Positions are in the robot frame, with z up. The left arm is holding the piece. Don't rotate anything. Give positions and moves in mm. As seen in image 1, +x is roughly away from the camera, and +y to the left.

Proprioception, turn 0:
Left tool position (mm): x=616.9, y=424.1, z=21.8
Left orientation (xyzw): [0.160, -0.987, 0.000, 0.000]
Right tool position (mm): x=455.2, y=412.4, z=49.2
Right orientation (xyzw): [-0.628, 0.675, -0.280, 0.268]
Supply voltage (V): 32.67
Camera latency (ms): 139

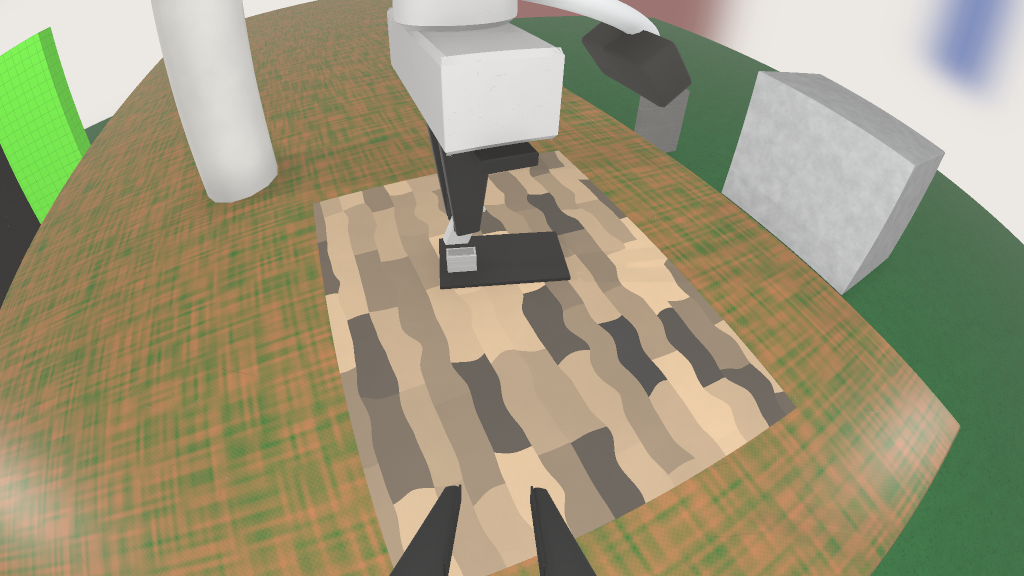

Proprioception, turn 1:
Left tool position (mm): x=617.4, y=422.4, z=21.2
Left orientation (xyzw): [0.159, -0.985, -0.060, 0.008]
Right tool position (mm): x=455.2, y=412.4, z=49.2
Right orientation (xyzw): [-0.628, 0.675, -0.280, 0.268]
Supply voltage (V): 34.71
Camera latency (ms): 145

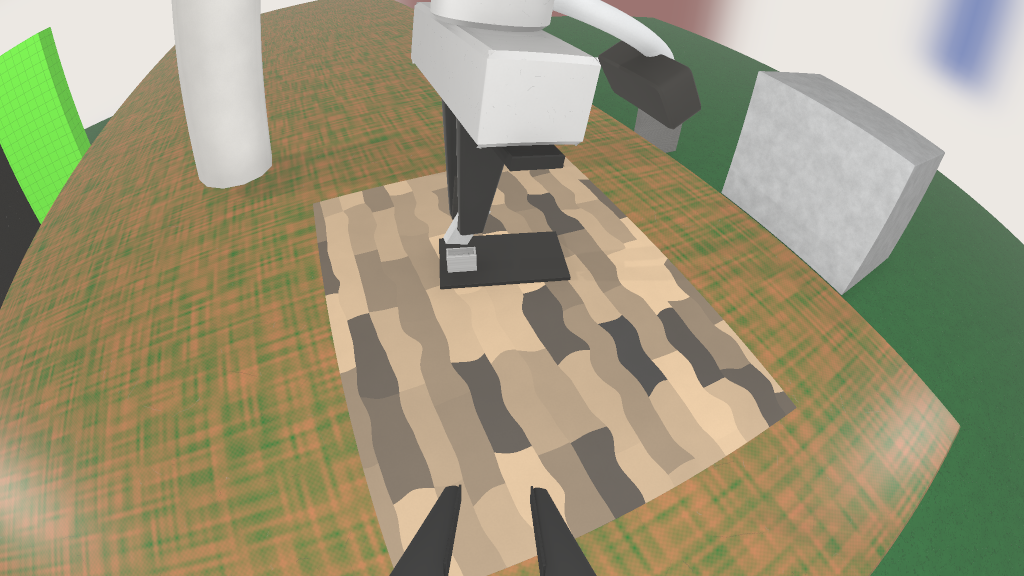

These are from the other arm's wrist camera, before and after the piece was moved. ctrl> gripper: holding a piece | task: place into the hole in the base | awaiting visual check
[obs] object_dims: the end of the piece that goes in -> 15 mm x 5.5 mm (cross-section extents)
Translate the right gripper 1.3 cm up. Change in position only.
x=0.0, y=0.0, z=13.0
